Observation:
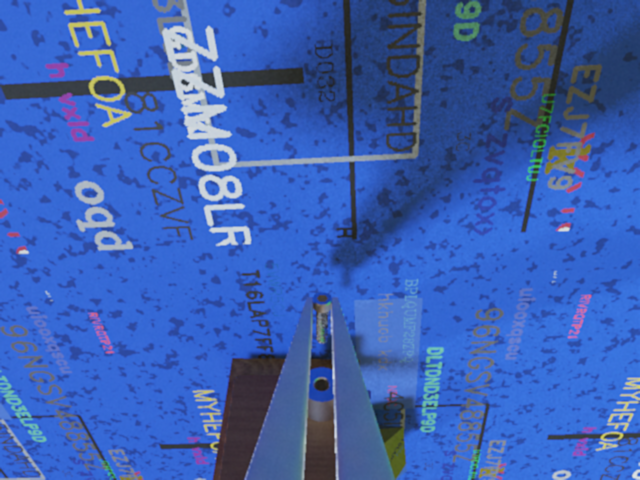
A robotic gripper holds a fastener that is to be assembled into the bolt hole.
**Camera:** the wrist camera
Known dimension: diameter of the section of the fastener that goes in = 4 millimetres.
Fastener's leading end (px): [321, 339]
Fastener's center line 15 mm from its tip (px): [322, 308]
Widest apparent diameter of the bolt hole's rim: 15 px
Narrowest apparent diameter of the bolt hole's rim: 12 px
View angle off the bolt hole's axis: 36°
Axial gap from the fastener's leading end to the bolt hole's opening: 25 mm
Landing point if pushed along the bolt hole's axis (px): [321, 385]
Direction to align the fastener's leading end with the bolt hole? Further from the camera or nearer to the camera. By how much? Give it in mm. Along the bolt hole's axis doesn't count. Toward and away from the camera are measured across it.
Further, 1 mm
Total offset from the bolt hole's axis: 1 mm
